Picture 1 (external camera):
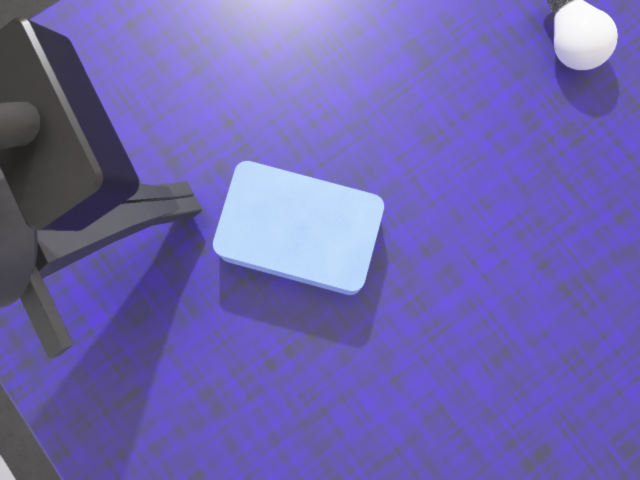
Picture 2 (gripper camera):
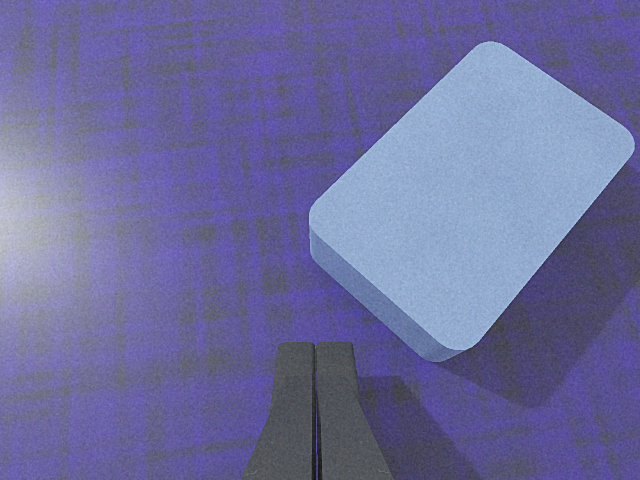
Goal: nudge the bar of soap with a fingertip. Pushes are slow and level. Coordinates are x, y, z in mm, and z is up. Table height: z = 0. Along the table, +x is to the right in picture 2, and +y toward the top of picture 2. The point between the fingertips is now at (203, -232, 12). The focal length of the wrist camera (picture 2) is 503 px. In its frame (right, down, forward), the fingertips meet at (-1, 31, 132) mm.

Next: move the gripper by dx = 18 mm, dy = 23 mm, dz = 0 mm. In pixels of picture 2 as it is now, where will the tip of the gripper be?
(379, 273)

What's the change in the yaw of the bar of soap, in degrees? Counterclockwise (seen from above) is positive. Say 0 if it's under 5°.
0
